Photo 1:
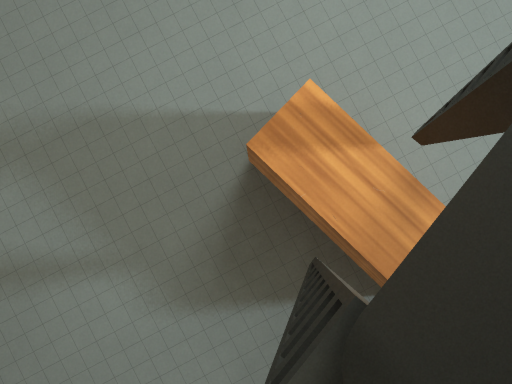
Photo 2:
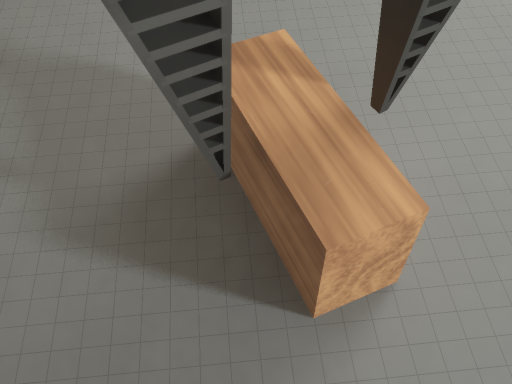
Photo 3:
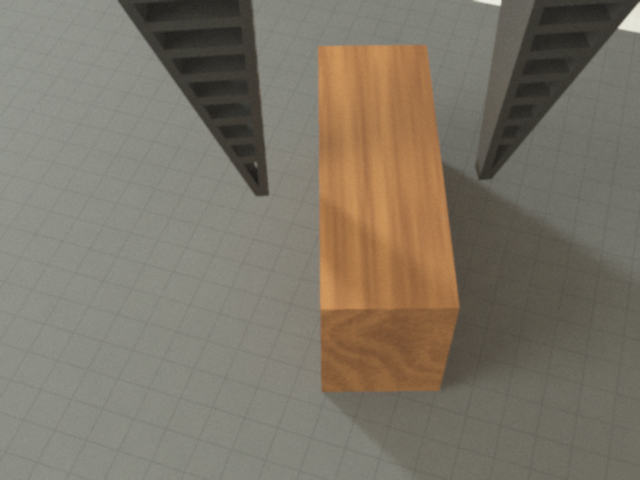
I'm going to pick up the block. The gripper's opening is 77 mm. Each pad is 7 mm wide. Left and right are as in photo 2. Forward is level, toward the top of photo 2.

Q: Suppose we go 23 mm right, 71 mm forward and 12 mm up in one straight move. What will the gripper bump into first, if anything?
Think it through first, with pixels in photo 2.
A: Path of the gripper's tip: (304, 139) to (341, 20)
Height above the table: 46 mm to 58 mm
After 22 mm, a finger hits the block at (247, 122).
Answer: The block
